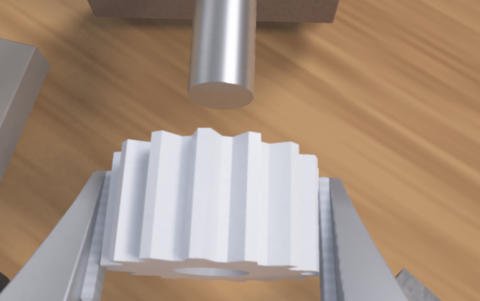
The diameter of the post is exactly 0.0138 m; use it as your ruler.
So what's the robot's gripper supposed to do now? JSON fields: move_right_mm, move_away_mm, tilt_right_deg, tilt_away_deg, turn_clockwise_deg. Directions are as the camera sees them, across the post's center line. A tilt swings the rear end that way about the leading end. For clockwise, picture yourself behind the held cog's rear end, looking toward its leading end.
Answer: {"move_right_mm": -0.1, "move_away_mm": 0.1, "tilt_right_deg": 0, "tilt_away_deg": 0, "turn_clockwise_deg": 0}
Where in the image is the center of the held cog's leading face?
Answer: (217, 165)
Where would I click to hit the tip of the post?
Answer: (220, 96)
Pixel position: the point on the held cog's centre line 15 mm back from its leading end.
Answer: (213, 241)
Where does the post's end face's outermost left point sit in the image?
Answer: (187, 94)
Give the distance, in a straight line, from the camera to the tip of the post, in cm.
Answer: 10.7 cm
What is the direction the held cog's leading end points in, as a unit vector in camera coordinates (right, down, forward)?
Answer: [0.03, -0.94, 0.33]
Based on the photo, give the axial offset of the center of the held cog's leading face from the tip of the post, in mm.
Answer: 14.8
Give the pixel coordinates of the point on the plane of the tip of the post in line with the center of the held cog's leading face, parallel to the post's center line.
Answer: (220, 96)
